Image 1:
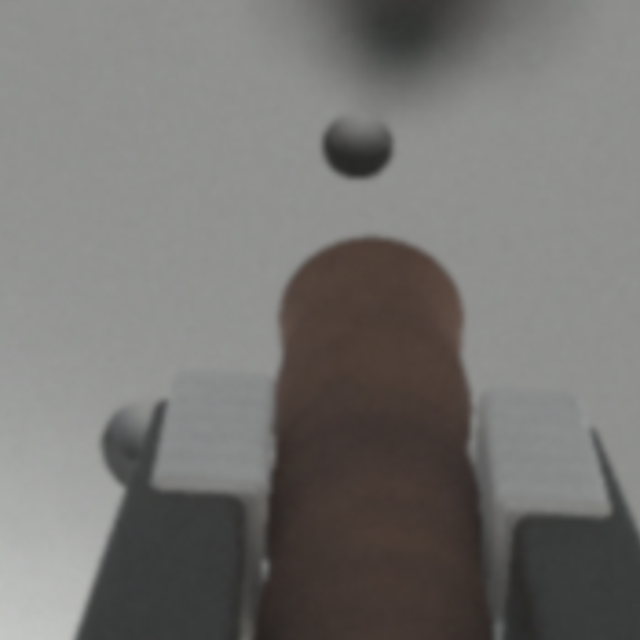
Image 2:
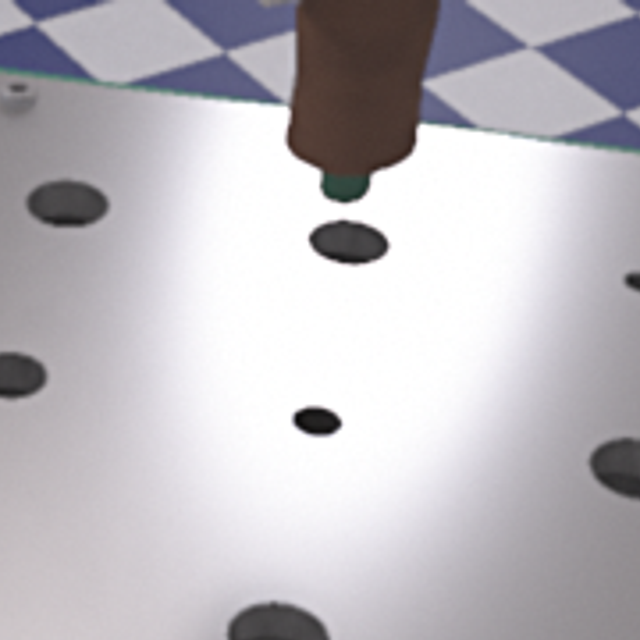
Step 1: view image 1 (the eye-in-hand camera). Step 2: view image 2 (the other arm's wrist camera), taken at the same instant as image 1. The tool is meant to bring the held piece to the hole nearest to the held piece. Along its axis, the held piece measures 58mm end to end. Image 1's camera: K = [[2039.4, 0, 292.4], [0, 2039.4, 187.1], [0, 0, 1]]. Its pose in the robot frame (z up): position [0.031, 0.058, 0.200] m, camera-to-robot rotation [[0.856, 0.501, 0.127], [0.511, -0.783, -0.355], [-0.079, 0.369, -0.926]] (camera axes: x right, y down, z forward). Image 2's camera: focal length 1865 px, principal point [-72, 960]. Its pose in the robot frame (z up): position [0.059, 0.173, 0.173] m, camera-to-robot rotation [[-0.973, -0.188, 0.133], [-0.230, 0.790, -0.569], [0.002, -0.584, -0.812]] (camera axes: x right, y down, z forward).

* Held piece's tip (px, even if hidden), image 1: [370, 284]
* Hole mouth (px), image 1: [357, 146]
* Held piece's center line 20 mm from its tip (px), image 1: [372, 435]
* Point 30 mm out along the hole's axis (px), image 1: [336, 300]
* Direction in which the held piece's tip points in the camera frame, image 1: [0.03, -0.41, 0.91]
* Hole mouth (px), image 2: [317, 421]
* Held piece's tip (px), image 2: [344, 192]
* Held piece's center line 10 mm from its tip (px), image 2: [357, 89]
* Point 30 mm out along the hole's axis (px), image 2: [371, 160]
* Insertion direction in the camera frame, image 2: [0.00, 0.58, 0.81]
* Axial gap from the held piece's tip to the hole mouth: 27.1 mm
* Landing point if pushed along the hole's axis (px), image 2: [297, 425]
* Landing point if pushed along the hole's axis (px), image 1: [385, 147]
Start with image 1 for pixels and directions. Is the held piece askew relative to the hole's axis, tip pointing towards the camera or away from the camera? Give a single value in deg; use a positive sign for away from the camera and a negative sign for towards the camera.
-2
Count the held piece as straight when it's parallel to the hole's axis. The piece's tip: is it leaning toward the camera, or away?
toward
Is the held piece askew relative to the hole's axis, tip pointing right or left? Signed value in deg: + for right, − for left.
-3
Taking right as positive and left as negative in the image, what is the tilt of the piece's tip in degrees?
-3°
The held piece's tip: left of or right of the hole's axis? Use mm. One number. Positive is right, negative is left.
+2.2
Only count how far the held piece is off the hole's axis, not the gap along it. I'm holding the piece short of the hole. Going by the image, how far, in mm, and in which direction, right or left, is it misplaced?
2.2 mm, right
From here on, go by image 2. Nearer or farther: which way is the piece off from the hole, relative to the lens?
Nearer
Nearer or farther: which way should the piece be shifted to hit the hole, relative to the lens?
Farther
